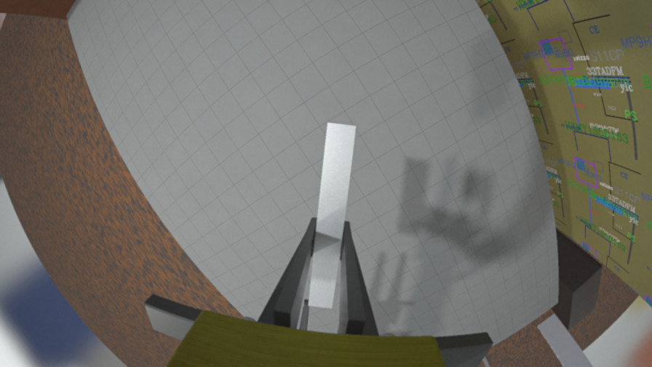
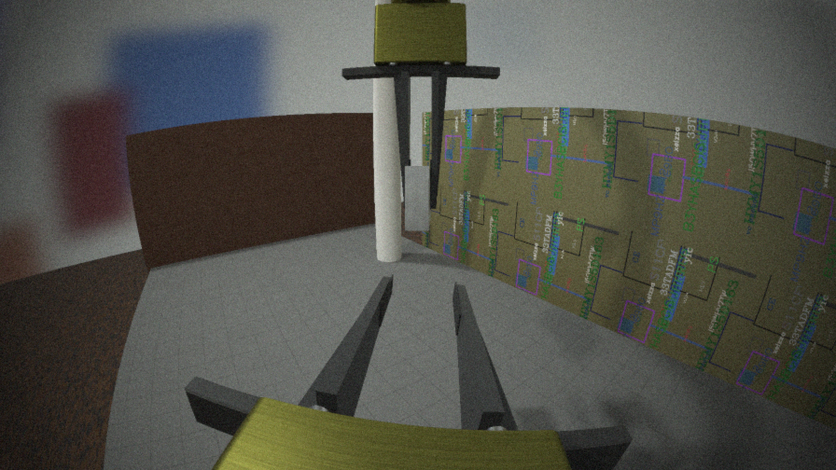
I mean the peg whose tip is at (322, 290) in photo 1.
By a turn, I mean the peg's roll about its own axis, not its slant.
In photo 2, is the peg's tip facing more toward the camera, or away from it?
toward
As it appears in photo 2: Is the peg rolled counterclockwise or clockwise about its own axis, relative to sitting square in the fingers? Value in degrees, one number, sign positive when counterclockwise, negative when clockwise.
0
